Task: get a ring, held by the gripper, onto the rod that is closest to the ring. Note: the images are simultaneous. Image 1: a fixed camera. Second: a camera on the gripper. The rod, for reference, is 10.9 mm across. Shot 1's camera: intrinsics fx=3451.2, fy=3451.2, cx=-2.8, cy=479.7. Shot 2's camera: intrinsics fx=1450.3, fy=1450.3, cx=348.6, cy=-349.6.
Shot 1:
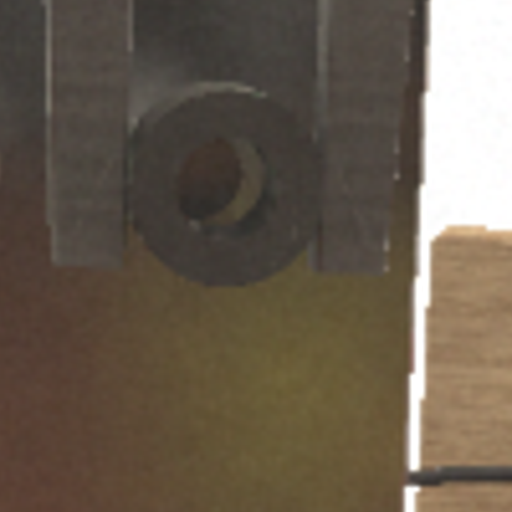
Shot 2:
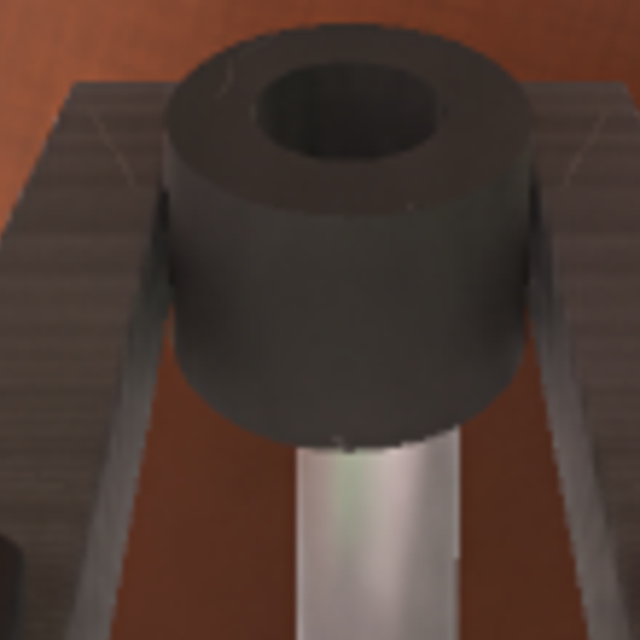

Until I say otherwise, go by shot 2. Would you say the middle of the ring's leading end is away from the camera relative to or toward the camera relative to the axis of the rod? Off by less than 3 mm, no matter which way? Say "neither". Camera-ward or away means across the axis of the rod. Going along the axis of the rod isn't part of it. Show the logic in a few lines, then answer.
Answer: Leading end at x=349, y=323, rod at x=378, y=340
Gap along the axis ≈ 1.2 mm
Pushed straight on, it lands at x=349, y=339
Its miss has a component of 0.8 px away from the camera
Scale that way ≈ 10.4 px/mm
Offset = 0.8 / 10.4 = 0.1 mm
=> neither
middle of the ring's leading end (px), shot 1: x=214, y=176
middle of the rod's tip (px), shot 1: x=197, y=174
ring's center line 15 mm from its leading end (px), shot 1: x=227, y=189
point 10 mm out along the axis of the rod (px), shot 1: x=205, y=182
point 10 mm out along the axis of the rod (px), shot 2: x=379, y=204
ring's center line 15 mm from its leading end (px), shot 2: x=349, y=114
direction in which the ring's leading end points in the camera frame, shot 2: [0.00, 0.98, 0.22]
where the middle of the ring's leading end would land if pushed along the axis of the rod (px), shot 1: x=213, y=175
